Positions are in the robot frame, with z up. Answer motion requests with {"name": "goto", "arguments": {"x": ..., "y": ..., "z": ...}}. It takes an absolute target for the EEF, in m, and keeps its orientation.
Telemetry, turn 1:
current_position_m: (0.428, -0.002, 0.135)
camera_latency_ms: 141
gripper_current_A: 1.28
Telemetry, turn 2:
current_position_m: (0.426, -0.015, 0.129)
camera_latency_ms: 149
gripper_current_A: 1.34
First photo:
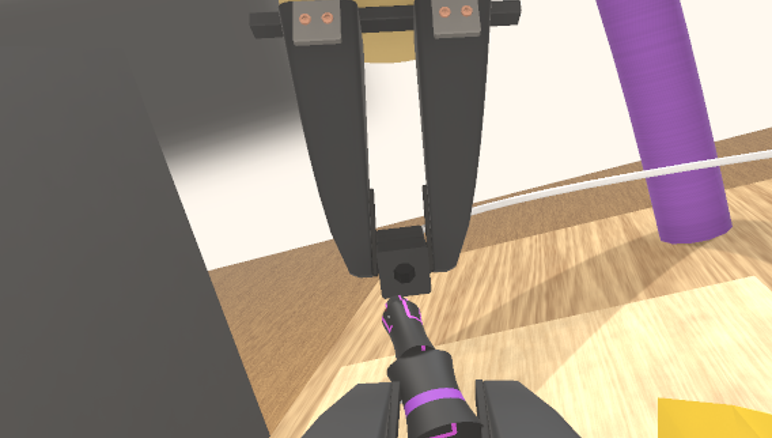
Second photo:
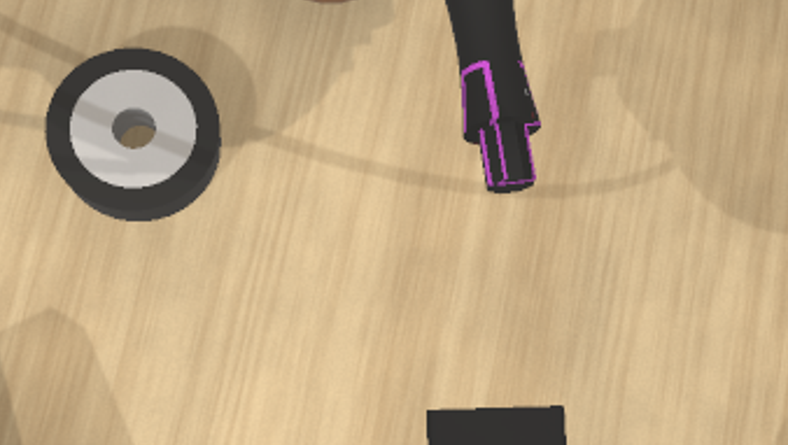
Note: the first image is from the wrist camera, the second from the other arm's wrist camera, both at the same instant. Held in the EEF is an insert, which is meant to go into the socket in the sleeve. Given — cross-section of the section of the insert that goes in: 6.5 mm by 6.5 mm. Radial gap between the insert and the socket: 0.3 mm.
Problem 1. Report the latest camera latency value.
149 ms
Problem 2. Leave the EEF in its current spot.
{"name": "goto", "arguments": {"x": 0.426, "y": -0.015, "z": 0.129}}
